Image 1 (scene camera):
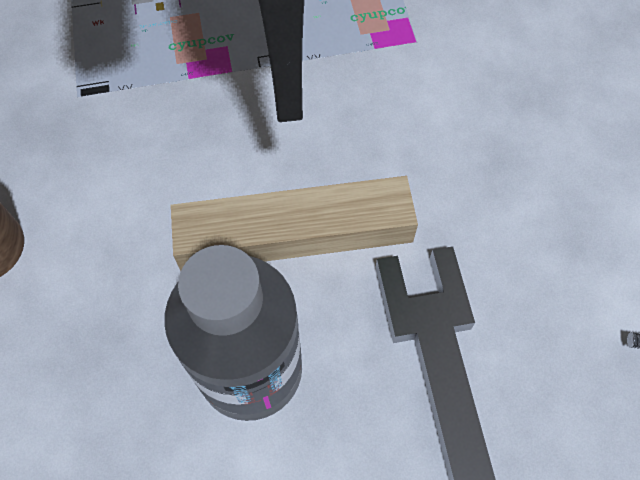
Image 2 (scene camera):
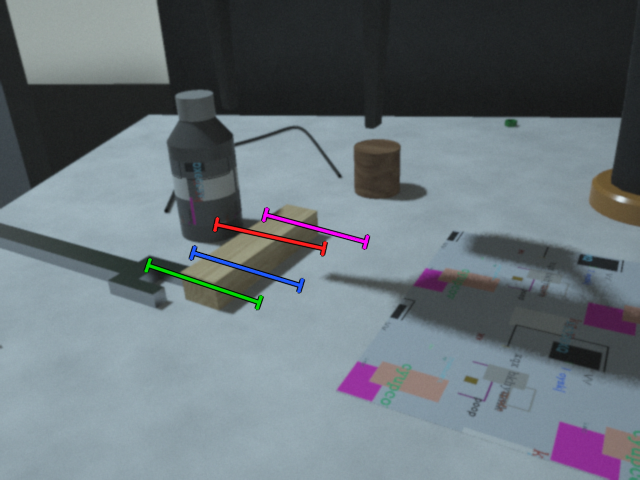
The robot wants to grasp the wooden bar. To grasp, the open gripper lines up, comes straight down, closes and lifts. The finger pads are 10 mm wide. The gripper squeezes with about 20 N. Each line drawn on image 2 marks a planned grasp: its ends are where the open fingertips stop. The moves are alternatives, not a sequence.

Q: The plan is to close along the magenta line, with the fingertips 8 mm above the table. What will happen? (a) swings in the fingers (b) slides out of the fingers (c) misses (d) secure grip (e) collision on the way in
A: d

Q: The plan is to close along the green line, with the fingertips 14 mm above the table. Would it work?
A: Yes.

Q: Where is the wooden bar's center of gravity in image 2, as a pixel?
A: (256, 251)
